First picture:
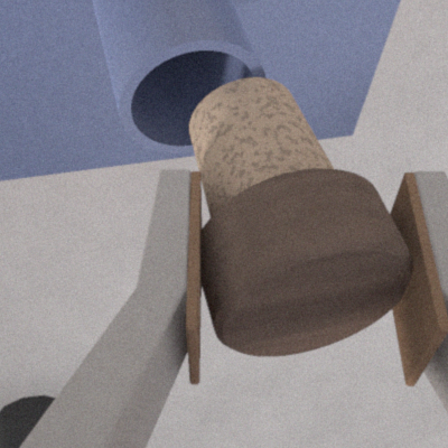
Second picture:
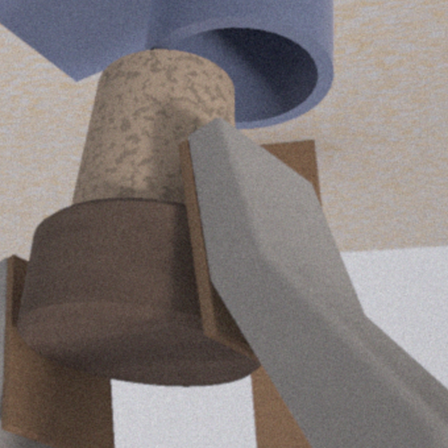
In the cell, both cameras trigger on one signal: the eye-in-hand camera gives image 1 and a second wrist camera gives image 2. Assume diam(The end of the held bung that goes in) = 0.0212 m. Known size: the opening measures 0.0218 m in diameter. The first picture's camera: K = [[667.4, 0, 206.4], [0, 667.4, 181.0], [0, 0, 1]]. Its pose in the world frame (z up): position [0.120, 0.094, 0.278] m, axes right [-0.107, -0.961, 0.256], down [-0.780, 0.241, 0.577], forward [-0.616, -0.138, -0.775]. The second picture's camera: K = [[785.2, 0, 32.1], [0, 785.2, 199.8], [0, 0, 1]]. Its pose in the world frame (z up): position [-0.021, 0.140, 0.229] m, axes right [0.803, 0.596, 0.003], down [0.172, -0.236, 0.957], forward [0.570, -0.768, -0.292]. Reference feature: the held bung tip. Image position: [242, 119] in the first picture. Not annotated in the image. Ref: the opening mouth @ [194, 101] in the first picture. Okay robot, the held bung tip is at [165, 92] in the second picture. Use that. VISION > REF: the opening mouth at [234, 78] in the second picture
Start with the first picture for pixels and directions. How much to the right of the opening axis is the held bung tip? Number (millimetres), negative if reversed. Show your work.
Leading end at [242, 119], opening at [194, 101]
Gap along the axis ≈ 1.5 mm
Pushed straight in, it lands at [239, 113]
Its miss has a component of 38.6 px to the right
Scale that way ≈ 5.75 px/mm
Offset = 38.6 / 5.75 = 6.7 mm
=> 6.7
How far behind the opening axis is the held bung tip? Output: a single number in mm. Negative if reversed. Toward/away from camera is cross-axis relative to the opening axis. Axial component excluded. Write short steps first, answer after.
The first picture: leading end at [242, 119], opening at [194, 101]
The second picture: leading end at [165, 92], opening at [234, 78]
Let g be the gap along the axis, d the offset away from the first picture's camera, and s the offset to the right in the first picture
s ≈ 6.7 mm
In the first picture it looks 5.7 mm out along the axis: 0.71 g + 0.7 d - 0.03 s = 5.7
In the second picture it looks 2.1 mm out along the axis: 0.8 g - 0.35 d + 0.48 s = 2.1
Solving: g = 1.6 mm, d = 6.8 mm
=> 6.8
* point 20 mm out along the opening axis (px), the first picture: [224, 190]
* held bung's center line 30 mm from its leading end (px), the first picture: [297, 258]
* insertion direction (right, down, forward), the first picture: [-0.24, -0.75, 0.61]
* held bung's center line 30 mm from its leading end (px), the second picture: [143, 288]
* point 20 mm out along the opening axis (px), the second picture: [226, 206]
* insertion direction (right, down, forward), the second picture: [0.17, -0.88, 0.44]
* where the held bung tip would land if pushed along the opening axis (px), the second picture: [166, 83]
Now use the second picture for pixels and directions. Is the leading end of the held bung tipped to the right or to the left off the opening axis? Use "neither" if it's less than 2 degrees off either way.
neither
